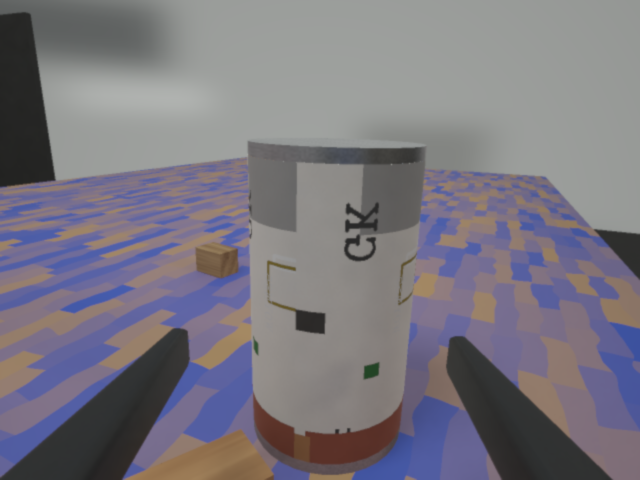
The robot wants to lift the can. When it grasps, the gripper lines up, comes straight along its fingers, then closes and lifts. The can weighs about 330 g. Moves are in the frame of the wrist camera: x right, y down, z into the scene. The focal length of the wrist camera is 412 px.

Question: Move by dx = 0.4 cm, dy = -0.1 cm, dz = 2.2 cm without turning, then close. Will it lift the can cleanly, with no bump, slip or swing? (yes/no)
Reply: no
